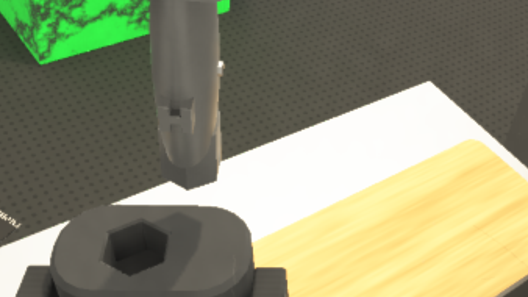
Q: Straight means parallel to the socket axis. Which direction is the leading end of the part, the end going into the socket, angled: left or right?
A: left
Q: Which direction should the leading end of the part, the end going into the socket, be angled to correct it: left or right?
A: right
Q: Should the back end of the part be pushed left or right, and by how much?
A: Left, 4.0°
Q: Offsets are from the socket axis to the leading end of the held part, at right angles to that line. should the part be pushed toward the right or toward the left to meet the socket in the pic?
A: toward the left
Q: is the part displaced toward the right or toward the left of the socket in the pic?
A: toward the right
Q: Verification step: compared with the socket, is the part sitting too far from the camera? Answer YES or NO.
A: YES
